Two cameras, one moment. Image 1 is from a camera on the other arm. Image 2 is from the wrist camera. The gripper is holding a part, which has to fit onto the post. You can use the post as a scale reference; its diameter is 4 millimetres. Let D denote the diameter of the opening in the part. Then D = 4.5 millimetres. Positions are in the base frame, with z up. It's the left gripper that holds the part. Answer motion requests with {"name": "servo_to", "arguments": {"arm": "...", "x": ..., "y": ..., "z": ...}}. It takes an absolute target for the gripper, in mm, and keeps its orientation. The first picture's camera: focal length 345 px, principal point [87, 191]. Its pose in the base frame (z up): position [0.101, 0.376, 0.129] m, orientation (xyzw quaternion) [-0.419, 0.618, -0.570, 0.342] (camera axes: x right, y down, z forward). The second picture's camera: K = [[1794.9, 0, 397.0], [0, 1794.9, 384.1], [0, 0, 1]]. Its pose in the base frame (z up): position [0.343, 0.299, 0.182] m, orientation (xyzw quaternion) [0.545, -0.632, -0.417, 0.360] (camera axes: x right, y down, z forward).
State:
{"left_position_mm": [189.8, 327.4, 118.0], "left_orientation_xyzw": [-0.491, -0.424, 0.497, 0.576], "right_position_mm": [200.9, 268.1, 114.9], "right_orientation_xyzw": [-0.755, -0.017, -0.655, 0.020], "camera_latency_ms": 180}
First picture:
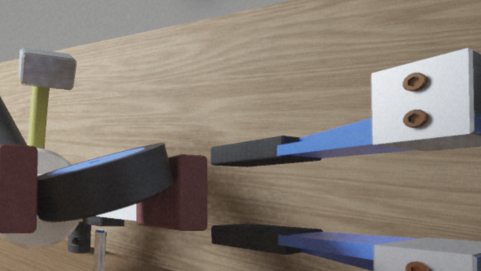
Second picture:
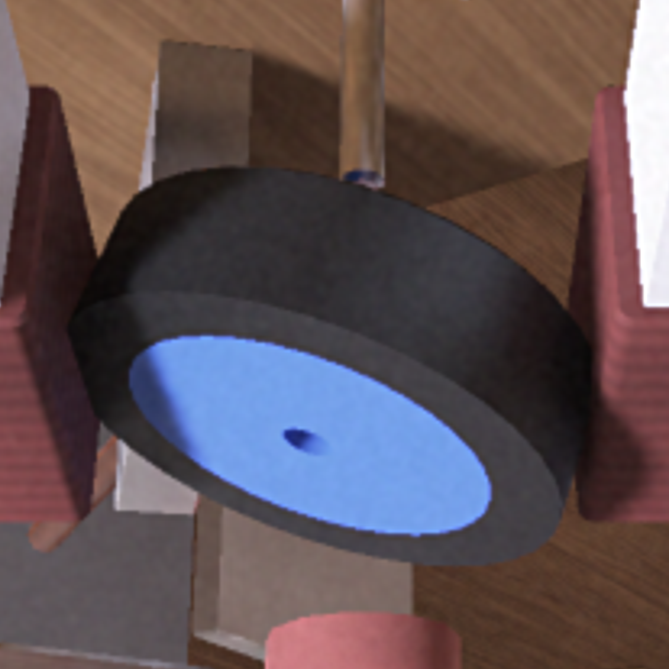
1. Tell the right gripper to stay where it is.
{"name": "servo_to", "arguments": {"arm": "right", "x": 200.9, "y": 268.1, "z": 114.9}}
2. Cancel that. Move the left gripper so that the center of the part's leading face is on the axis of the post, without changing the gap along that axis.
{"name": "servo_to", "arguments": {"arm": "left", "x": 193.7, "y": 326.3, "z": 118.0}}
